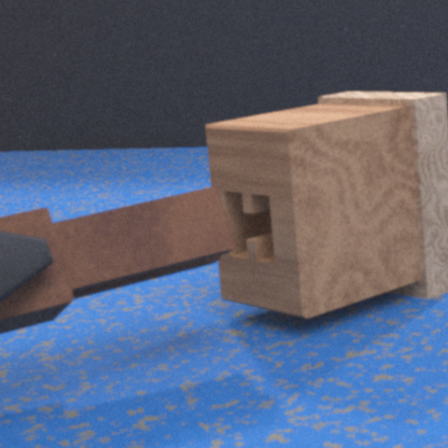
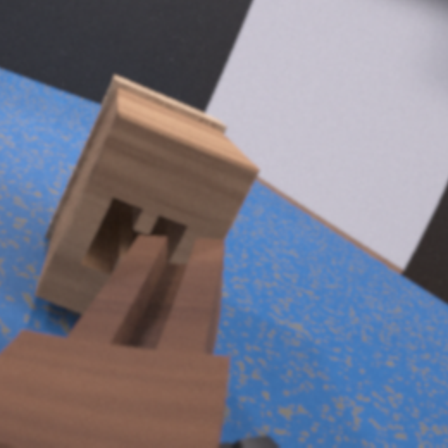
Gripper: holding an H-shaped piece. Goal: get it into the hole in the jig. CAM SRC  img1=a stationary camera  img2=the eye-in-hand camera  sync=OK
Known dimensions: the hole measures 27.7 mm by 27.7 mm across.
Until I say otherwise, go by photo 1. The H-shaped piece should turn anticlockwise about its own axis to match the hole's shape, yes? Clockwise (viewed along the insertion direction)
no
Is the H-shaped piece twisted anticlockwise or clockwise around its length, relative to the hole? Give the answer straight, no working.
anticlockwise
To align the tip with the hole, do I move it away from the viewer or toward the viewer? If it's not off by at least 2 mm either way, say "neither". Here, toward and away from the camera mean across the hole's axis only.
away
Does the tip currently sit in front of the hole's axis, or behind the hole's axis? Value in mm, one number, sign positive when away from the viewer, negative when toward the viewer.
-12.5
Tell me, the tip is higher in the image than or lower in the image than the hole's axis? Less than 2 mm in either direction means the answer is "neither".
higher
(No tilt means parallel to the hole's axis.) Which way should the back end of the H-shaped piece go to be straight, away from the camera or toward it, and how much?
Toward the camera, 16 degrees.
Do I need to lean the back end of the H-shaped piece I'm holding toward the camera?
Yes.
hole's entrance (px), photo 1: x=249, y=226
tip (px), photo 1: x=217, y=224
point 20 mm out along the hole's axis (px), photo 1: x=211, y=236
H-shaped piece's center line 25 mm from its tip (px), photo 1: x=157, y=239
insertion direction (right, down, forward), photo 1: [0.75, -0.17, 0.64]
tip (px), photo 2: x=181, y=274
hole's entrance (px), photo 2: x=134, y=245
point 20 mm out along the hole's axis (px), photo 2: x=136, y=272
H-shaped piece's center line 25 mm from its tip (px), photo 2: x=166, y=314
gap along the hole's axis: 25.3 mm
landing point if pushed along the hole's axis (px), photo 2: x=172, y=240
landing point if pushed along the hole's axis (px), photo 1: x=266, y=212
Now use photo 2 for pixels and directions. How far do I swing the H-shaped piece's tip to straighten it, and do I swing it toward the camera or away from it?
6°, toward the camera
